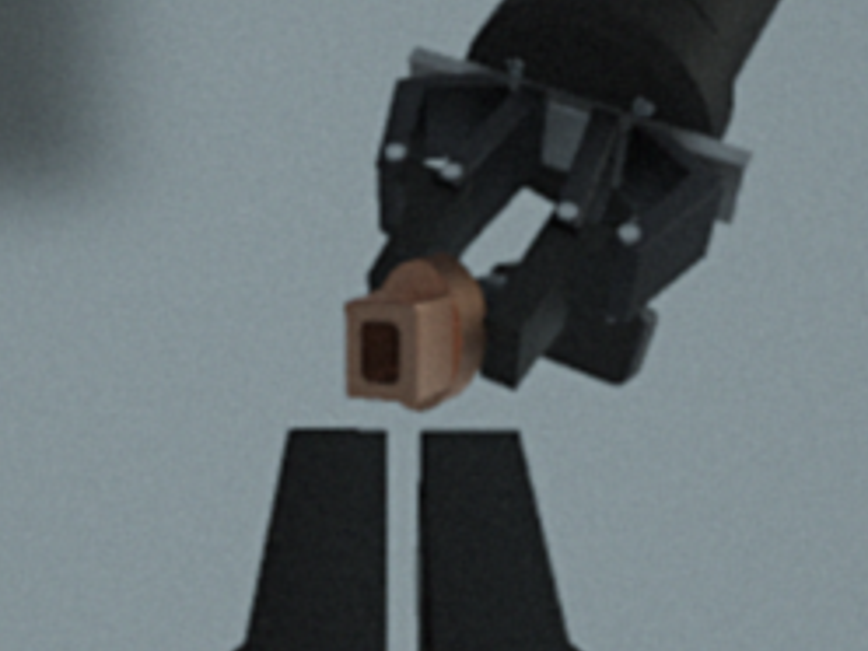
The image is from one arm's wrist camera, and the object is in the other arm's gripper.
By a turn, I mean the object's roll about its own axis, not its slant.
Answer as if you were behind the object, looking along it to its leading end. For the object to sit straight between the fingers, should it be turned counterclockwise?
yes
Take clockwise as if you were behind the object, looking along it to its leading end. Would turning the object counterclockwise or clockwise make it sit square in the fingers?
counterclockwise
